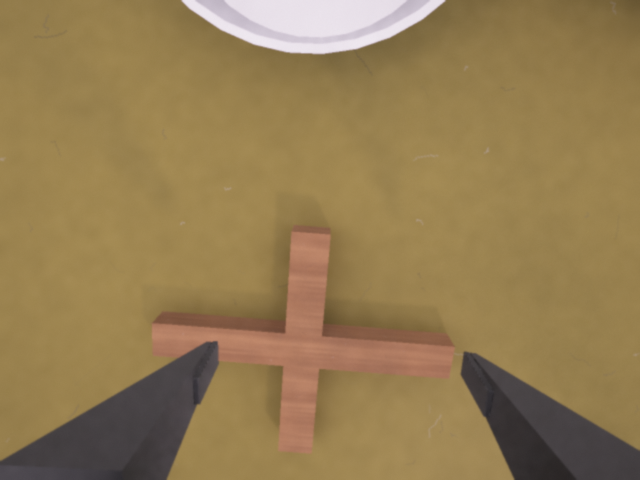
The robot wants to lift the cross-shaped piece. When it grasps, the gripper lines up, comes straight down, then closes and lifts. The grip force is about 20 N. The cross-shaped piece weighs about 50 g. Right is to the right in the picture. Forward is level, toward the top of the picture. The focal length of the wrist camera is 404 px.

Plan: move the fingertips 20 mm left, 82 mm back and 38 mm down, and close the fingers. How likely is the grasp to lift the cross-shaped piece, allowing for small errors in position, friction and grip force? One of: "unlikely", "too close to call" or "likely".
too close to call

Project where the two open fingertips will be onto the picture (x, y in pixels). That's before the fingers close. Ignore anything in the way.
[210, 441] and [394, 449]
